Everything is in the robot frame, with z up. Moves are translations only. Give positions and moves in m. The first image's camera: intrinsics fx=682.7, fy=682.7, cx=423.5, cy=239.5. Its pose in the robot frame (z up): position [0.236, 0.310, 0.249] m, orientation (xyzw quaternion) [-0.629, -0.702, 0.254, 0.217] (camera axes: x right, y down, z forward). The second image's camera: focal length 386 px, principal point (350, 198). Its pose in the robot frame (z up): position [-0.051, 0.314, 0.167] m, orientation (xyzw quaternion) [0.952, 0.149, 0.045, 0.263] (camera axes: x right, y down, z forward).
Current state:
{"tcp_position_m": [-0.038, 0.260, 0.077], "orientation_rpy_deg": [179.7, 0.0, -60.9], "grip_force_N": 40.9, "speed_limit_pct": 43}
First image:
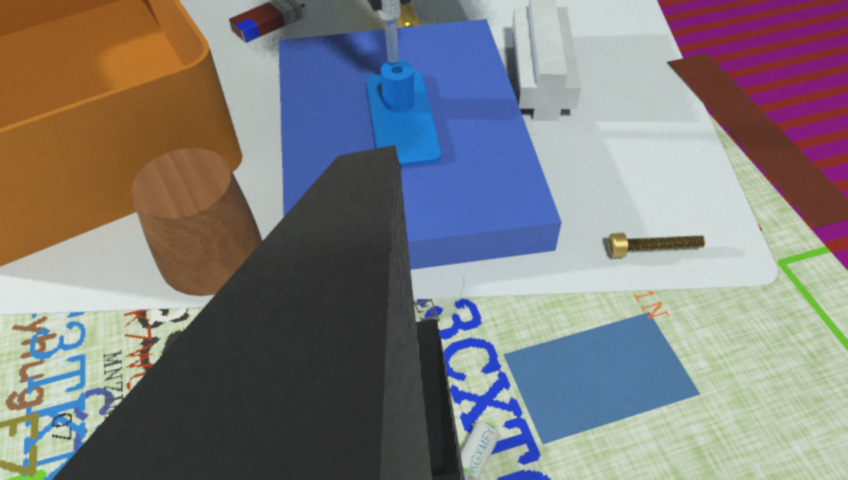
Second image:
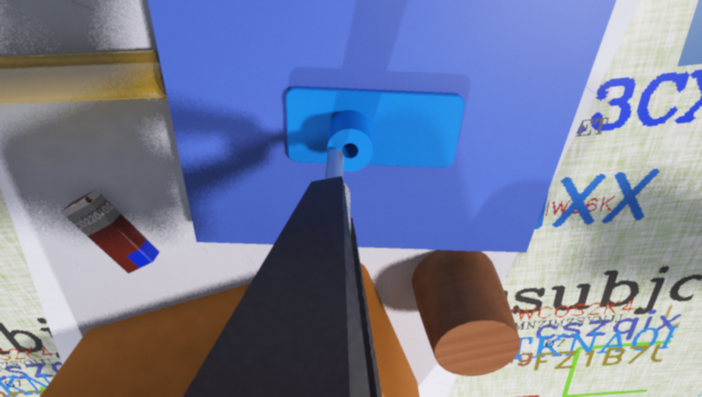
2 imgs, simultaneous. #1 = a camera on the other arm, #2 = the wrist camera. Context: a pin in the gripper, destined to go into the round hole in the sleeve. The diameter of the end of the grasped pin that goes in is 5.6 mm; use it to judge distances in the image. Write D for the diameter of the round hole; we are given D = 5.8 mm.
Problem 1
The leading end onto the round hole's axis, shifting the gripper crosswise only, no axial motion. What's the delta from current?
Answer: [0.005, 0.002, 0.000]

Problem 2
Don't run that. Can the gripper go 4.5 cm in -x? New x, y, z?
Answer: [-0.083, 0.260, 0.077]

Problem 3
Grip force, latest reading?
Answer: 40.9 N
